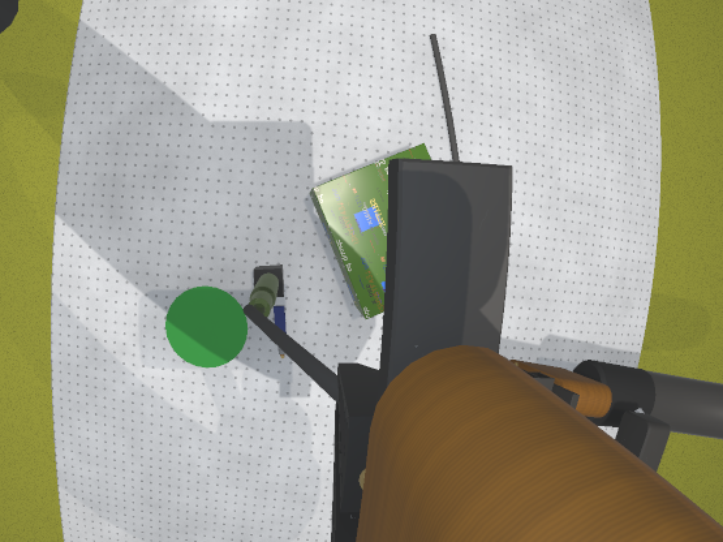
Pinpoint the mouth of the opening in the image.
[258, 309]

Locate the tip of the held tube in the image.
[248, 309]

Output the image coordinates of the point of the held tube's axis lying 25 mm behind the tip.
[258, 318]

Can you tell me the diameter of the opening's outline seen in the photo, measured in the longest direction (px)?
13

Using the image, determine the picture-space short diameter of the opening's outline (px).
13

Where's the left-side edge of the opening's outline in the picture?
[252, 309]

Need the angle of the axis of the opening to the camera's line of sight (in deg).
11

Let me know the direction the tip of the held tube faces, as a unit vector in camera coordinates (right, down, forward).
[-0.22, -0.11, 0.97]

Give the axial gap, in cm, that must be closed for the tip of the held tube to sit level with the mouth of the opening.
Unclear when looking along the axis: roughly 0.00 to 1.10 cm. A side view would settle it.

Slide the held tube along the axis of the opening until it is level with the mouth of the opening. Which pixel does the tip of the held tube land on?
[248, 309]

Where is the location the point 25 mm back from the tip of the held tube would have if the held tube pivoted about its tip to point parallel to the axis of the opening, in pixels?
[244, 318]

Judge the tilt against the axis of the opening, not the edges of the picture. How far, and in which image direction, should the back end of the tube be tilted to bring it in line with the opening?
17° to the left

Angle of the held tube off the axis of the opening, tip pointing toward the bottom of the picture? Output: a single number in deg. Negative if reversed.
-1
